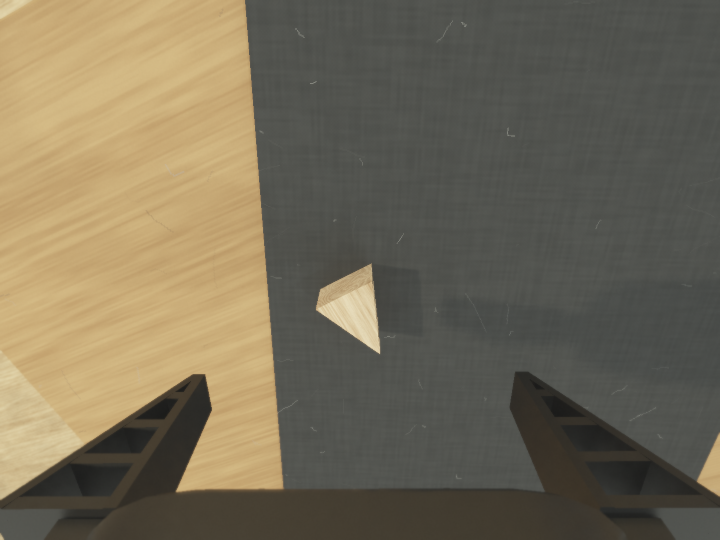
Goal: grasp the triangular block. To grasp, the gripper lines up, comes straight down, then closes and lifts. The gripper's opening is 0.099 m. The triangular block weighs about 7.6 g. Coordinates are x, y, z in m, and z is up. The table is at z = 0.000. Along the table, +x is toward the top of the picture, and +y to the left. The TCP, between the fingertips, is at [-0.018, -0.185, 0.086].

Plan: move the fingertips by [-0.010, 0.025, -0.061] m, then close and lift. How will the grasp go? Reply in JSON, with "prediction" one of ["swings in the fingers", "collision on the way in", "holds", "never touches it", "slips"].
{"prediction": "never touches it"}

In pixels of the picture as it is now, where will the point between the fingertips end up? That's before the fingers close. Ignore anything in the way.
[308, 322]

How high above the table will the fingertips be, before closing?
0.025 m

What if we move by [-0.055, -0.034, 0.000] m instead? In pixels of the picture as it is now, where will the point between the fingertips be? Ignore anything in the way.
[449, 509]

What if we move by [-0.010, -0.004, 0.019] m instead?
[372, 460]
